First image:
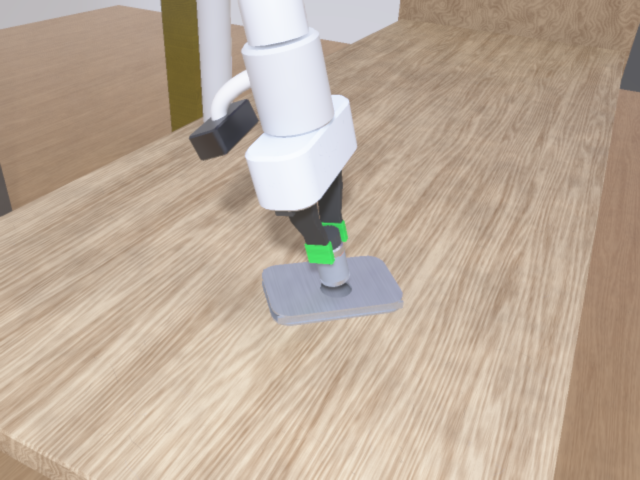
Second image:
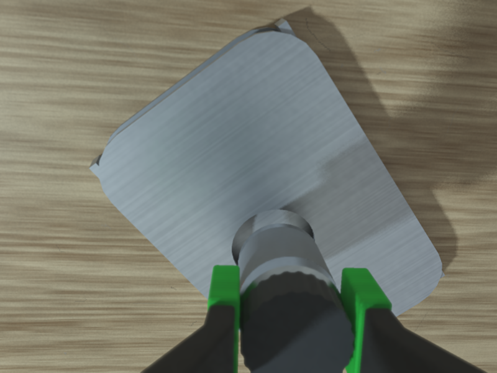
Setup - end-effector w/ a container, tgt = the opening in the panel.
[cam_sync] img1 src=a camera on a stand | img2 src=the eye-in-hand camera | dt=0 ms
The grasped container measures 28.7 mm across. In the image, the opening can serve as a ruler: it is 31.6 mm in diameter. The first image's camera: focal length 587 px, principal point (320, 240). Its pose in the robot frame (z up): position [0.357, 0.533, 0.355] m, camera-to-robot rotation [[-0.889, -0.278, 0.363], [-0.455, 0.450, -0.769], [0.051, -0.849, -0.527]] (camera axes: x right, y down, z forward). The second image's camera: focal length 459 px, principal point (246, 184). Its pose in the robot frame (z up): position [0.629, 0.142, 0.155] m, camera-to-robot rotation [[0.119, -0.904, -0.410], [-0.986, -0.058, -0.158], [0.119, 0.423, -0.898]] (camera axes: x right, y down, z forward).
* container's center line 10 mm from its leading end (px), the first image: (333, 270)
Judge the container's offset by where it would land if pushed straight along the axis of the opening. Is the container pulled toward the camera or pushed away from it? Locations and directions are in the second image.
pulled
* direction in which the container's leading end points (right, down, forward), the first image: [0.20, 0.82, 0.53]
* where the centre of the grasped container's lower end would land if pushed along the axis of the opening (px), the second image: (273, 244)
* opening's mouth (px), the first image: (335, 287)
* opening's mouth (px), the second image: (273, 246)
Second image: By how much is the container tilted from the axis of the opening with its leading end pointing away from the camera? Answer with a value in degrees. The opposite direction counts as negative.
14
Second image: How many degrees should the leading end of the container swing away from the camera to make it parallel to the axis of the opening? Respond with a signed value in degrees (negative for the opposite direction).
-14
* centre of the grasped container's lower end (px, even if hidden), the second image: (279, 260)
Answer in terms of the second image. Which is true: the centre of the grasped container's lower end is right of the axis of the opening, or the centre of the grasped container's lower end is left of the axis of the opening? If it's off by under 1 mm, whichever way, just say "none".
none
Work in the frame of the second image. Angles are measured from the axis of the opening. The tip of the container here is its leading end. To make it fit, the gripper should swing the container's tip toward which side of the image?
Left
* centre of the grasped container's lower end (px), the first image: (335, 278)
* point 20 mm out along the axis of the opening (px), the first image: (337, 271)
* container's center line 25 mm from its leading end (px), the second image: (285, 291)
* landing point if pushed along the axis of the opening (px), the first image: (334, 287)
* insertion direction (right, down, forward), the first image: [-0.05, 0.85, 0.53]
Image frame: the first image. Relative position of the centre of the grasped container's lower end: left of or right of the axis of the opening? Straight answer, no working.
left
